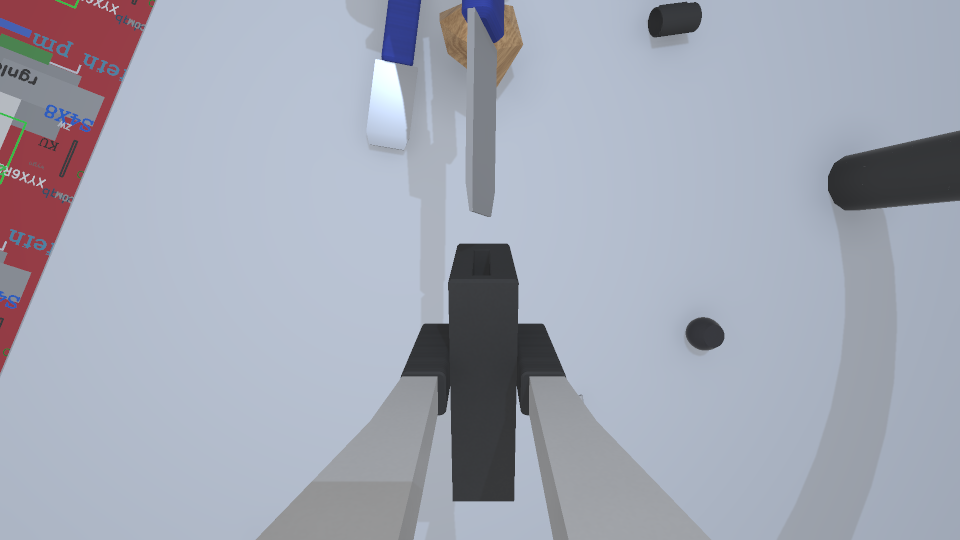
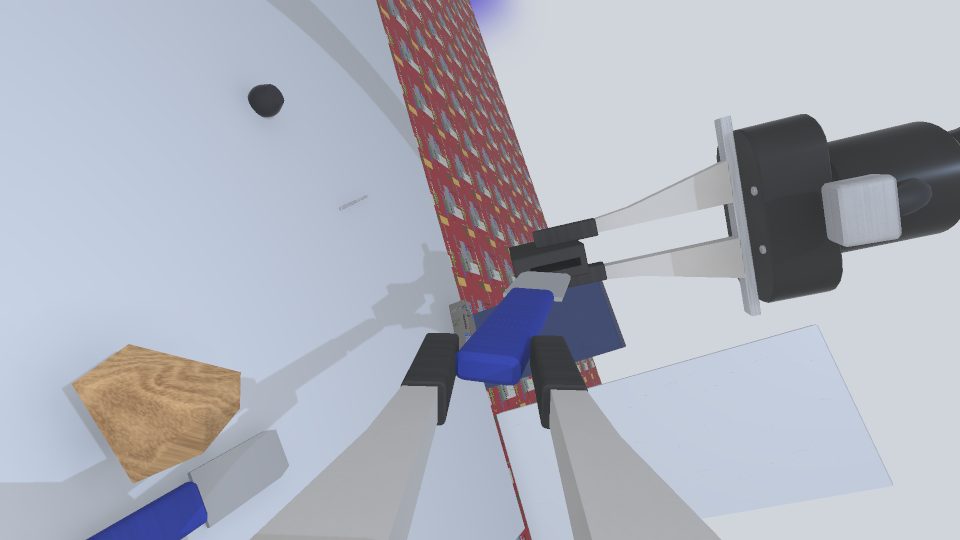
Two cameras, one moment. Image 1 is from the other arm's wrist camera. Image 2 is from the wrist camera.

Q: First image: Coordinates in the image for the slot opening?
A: (481, 261)

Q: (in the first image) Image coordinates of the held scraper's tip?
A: (481, 214)

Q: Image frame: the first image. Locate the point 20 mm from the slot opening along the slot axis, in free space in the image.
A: (481, 192)

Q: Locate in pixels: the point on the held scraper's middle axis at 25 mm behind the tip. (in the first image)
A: (482, 129)

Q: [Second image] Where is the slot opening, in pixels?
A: (555, 266)

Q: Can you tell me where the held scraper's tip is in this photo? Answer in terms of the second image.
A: (547, 273)

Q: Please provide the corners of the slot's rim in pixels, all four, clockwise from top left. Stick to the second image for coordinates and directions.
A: (530, 268), (579, 257), (581, 265), (532, 276)

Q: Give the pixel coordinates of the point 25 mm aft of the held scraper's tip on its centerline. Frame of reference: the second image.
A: (541, 283)

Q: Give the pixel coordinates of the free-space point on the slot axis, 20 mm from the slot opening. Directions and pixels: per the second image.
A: (560, 272)

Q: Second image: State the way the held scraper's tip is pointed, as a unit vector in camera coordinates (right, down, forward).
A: [0.26, -0.19, 0.95]

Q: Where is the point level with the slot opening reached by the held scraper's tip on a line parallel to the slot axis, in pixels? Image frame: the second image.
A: (545, 269)

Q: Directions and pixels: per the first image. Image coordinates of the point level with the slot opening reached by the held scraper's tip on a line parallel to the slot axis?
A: (481, 255)

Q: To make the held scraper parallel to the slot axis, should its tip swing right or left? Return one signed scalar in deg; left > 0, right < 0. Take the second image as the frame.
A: 13

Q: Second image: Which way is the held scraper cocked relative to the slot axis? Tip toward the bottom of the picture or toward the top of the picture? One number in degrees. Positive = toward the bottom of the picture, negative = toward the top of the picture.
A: -2

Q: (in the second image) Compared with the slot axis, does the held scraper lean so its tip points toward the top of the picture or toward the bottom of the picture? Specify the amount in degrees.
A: Up, 2°

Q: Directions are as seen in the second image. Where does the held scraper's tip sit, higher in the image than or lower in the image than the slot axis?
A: Lower

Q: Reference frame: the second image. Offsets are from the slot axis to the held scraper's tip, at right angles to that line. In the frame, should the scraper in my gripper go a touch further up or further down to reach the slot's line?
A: up

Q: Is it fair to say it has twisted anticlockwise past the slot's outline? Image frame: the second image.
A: No
